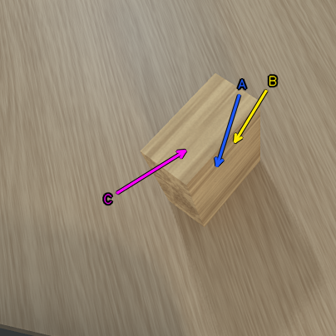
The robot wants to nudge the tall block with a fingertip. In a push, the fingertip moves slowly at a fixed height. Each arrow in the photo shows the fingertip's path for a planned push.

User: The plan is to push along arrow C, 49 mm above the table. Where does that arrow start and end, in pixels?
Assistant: From [117, 192] to [184, 151]

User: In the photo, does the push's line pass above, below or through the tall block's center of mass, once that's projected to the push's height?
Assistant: Through it

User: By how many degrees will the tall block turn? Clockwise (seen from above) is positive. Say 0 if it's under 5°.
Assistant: 0
